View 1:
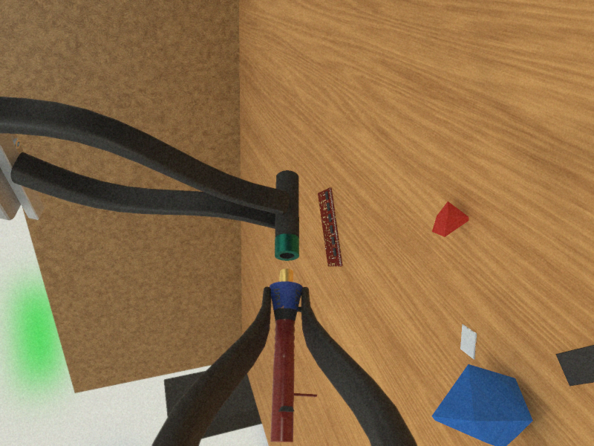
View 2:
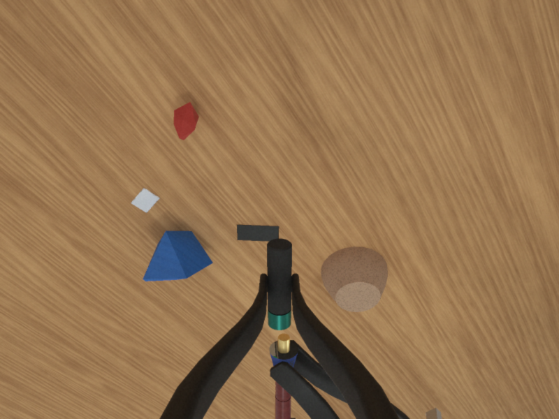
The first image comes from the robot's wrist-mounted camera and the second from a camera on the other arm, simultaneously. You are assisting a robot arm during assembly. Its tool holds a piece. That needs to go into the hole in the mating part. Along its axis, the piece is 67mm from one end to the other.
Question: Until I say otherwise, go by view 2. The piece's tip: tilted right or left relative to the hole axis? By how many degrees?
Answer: 0°
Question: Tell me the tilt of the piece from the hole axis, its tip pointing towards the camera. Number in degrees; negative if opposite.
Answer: -1
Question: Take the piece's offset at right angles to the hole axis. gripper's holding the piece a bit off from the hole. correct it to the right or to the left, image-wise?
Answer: to the left
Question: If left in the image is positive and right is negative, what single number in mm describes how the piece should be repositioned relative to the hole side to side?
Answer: +2.1 mm
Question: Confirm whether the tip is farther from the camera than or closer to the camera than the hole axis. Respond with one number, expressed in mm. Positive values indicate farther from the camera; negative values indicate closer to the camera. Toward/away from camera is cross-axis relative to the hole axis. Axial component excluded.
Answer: -0.6
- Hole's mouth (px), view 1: (286, 255)
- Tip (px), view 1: (286, 271)
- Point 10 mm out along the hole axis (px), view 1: (286, 276)
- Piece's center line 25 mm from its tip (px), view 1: (285, 328)
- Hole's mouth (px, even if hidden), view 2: (279, 322)
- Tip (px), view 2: (283, 337)
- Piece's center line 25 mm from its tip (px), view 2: (283, 376)
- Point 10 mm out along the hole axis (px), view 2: (279, 339)
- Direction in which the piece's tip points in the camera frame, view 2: [0.01, -0.92, -0.39]
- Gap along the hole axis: 8.2 mm
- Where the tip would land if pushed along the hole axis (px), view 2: (283, 323)
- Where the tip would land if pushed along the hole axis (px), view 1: (286, 253)
